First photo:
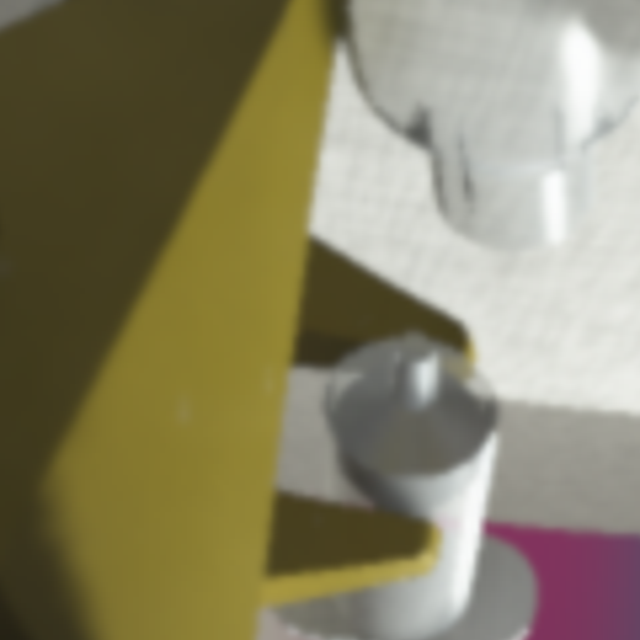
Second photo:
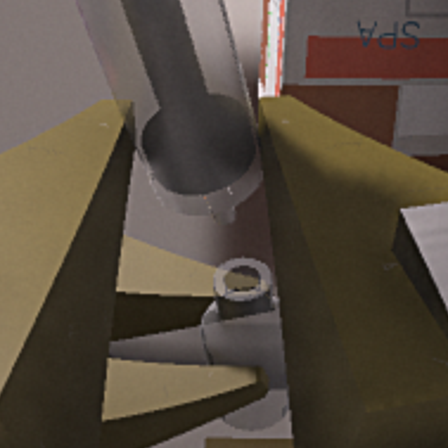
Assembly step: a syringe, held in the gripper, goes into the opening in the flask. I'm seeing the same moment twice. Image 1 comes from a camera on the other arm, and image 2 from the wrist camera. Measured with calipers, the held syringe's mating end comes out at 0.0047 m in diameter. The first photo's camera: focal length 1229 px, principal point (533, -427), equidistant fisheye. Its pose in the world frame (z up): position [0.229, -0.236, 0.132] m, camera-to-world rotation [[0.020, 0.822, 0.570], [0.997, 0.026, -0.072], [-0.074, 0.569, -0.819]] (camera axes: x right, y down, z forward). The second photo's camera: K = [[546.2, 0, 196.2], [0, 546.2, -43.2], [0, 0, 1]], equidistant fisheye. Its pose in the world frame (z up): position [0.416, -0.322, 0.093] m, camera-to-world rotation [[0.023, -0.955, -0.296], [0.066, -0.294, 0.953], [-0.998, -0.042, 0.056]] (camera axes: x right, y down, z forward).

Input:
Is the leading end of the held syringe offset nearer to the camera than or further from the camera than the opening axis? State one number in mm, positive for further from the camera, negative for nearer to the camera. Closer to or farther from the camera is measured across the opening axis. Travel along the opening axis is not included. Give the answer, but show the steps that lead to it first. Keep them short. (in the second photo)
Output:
The second photo: tip at (225, 217), opening at (242, 278)
The first photo: tip at (414, 348), opening at (514, 185)
Let g be the gap along the axis, d the offset away from the second photo's camera, and s the offset to the right in the second photo
s ≈ -2.1 mm
In the second photo it looks 11.0 mm out along the axis: 0.64 g + 0.77 d + 0.01 s = 11.0
In the first photo it looks -10.6 mm across the axis (right is positive): 0.98 d + 0.22 s = -10.6
Solving: g = 29.7 mm, d = -10.3 mm
Final answer: -10.3
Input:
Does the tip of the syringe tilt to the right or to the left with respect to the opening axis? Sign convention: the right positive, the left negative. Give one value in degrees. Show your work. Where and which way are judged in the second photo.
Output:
Tip at (225, 217)
30 mm back along its center line: (177, 80)
If it were straight, that would be at (208, 64)
The difference has a component of 32.2 px to the left
At about 7.1 px/mm, that's 32.2 / 7.1 = 4.5 mm
Its rear end leans asin(4.5 / 30) = 9° that way, so its tip points to the right
Final answer: 9
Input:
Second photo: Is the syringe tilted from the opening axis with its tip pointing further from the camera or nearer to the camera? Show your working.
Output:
If it were straight, the syringe would be seen about 47° from end-on
It's seen about 42° from end-on
Its rear end leans 47 - 42 = 5° nearer to the camera, so its tip points further from the camera
Final answer: further
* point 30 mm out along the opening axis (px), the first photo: (524, 348)
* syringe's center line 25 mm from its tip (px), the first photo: (407, 464)
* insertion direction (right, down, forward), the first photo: [-0.02, -0.89, -0.46]
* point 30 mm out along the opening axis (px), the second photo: (232, 176)
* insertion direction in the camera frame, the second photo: [0.10, 0.96, 0.27]
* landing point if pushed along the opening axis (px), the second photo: (236, 316)
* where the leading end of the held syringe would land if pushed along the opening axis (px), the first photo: (380, 188)
